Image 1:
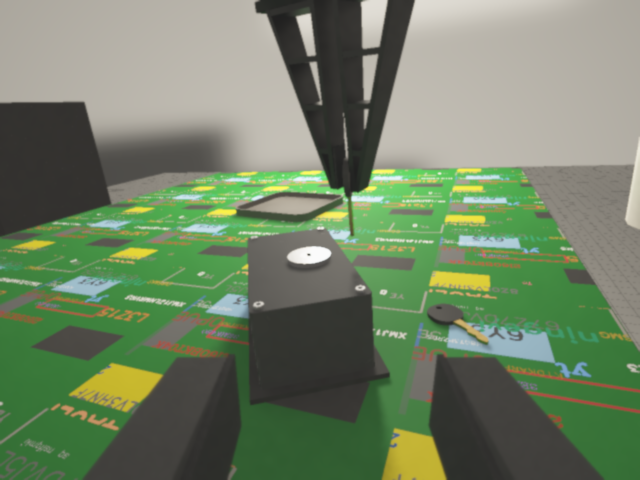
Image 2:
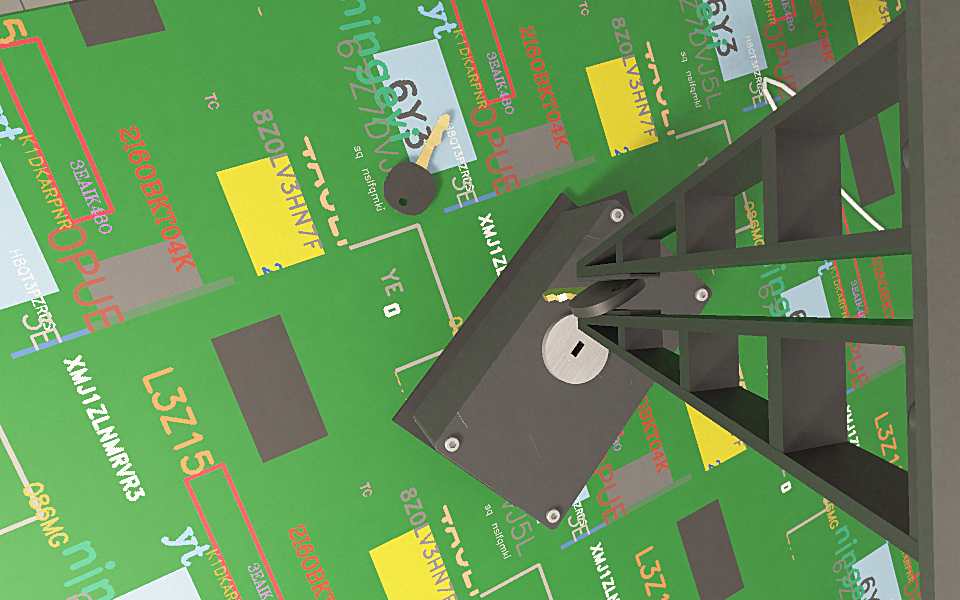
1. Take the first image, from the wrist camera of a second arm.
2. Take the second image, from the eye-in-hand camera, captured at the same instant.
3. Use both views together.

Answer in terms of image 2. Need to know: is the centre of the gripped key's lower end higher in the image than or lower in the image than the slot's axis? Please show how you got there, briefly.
Tip at (545, 295), slot at (577, 348)
Gap along the axis ≈ 11.2 mm
Pushed straight in, it lands at (533, 294)
Its miss has a component of 45.4 px toward the top of the picture
Scale that way ≈ 2.49 px/mm
Offset = 45.4 / 2.49 = 18.2 mm
So: higher

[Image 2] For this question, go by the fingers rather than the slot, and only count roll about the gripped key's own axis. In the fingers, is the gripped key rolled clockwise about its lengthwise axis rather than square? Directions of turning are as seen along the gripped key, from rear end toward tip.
no

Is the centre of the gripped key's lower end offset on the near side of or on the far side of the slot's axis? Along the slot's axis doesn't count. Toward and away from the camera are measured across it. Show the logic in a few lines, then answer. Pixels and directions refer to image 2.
Image 2: tip at (545, 295), slot at (577, 348)
Image 1: tip at (352, 235), slot at (308, 254)
Let g be the gap along the axis, d the offset away from image 2's camera, and s the offset downward in image 2
s ≈ -18.3 mm
In image 2 it looks -16.7 mm out along the axis: 0.47 g + 0.88 d + 0.07 s = -16.7
In image 1 it looks 9.7 mm out along the axis: 0.93 g - 0.2 d + 0.3 s = 9.7
Solving: g = 11.3 mm, d = -23.5 mm
So: near side

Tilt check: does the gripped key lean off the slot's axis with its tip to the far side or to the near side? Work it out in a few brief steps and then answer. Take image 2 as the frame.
Tip at (545, 295)
50 mm back along its center line: (628, 292)
If it were straight, that would be at (614, 301)
The difference has a component of 12.1 px to the far side
At about 3.01 px/mm, that's 12.1 / 3.01 = 4.0 mm
Its rear end leans asin(4.0 / 50) = 5° that way, so its tip points to the near side
So: near side

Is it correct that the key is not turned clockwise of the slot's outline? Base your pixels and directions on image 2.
No

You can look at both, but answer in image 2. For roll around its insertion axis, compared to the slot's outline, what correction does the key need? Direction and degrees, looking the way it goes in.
Counterclockwise 22°

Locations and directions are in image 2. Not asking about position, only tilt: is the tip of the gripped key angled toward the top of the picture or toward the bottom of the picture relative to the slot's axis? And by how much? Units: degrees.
down, 4°
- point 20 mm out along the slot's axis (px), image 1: (306, 226)
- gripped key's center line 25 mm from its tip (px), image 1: (349, 199)
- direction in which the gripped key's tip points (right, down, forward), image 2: [-0.38, 0.01, 0.93]
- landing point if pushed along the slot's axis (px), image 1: (353, 251)
